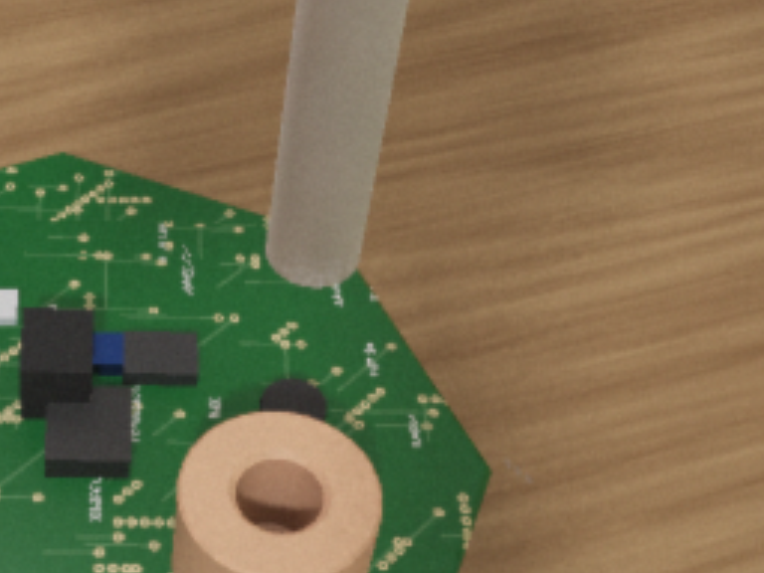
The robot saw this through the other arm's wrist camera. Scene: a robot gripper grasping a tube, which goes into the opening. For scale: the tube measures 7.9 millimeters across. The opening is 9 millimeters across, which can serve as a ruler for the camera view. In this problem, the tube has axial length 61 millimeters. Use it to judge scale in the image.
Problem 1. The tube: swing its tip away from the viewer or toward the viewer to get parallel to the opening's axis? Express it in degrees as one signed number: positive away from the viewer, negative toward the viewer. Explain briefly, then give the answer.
If it were straight, the tube would be seen about 43° from end-on
It's seen about 43° from end-on
Its rear end leans 43 - 43 = 0°
So: 0
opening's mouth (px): (280, 491)
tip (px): (312, 252)
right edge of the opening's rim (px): (324, 499)
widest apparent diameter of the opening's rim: 90 px
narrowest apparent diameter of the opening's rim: 73 px
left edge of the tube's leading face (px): (266, 245)
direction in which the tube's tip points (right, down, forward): [-0.03, 0.67, 0.74]
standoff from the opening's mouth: 35.5 mm
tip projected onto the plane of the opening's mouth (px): (275, 491)
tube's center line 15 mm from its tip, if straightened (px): (333, 120)
